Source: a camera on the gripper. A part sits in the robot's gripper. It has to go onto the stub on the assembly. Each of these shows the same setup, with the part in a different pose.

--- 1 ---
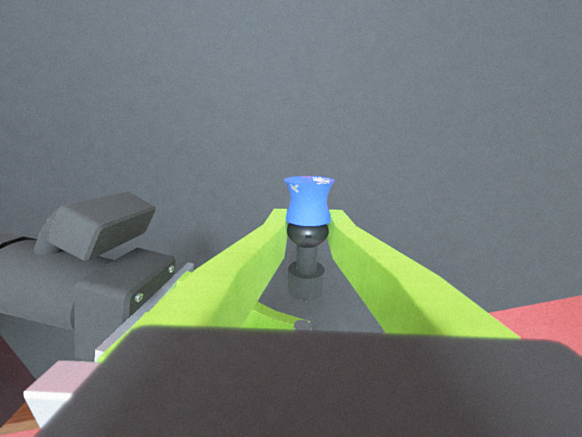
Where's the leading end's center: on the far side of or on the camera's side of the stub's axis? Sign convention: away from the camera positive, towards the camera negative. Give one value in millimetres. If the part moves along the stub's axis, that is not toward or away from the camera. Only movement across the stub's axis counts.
+2.3
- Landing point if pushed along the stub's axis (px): [301, 323]
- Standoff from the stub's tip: 26.0 mm

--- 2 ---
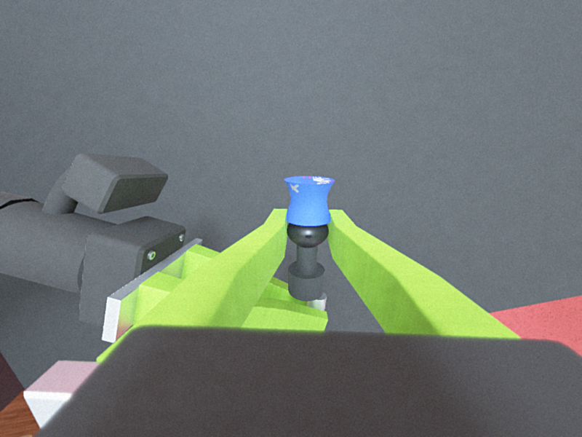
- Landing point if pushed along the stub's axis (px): [305, 293]
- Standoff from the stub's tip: 2.3 mm

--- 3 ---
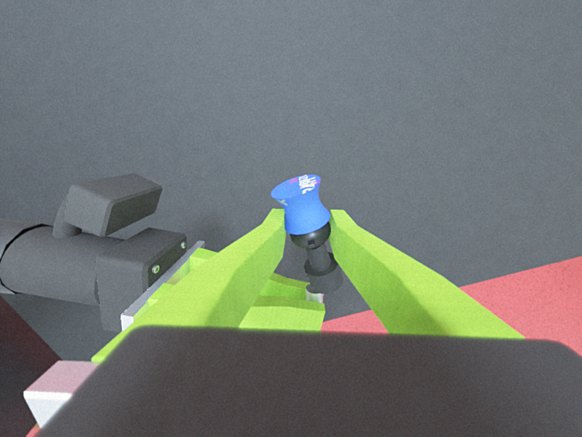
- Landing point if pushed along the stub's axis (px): [326, 288]
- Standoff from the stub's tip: 6.5 mm

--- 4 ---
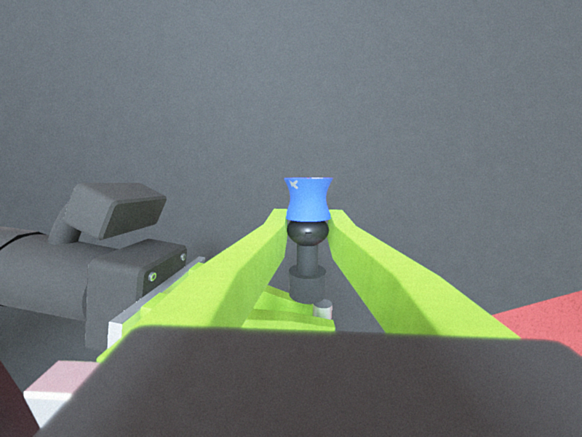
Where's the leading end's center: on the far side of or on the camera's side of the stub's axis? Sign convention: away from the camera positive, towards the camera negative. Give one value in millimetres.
-2.0
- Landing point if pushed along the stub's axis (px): [306, 303]
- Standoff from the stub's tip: 6.6 mm

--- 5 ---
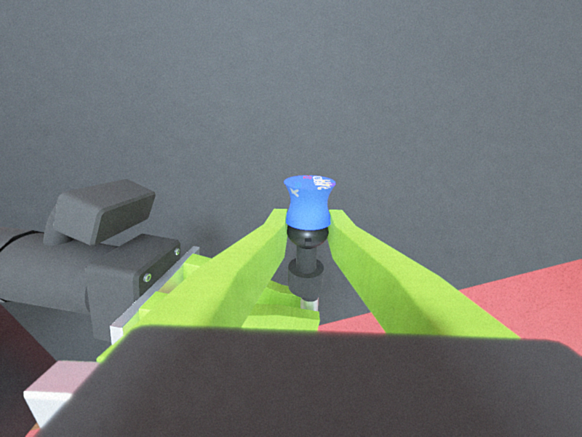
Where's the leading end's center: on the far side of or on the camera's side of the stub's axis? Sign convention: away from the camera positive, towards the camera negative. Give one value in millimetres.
0.0
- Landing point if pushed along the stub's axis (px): [304, 295]
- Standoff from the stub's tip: 7.9 mm

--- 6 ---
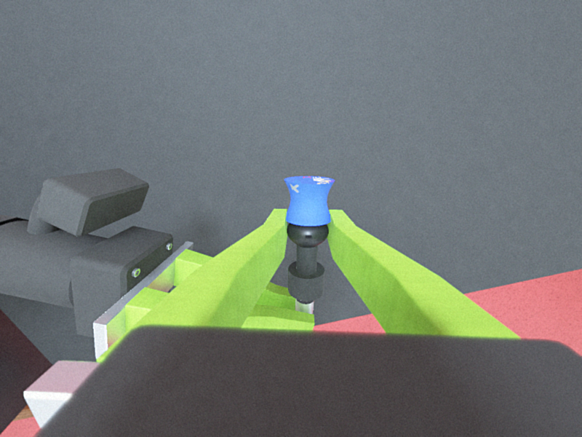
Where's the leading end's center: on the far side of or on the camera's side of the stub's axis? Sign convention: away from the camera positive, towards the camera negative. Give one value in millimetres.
0.0
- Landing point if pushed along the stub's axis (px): [305, 298]
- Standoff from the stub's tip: 6.3 mm

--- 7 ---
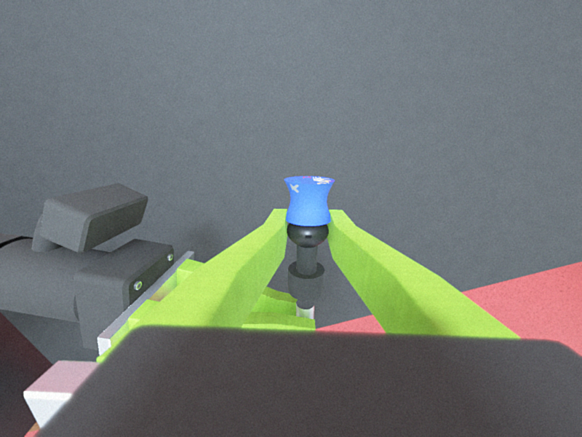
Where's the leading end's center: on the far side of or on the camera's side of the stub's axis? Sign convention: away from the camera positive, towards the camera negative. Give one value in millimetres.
0.0
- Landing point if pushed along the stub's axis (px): [305, 303]
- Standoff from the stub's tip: 10.4 mm

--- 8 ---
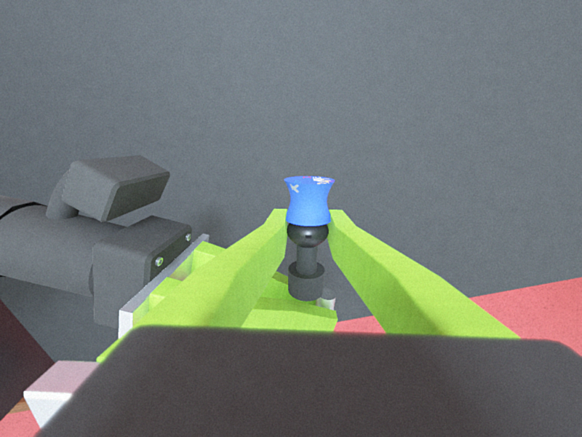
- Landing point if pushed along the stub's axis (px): [305, 291]
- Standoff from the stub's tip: 1.1 mm
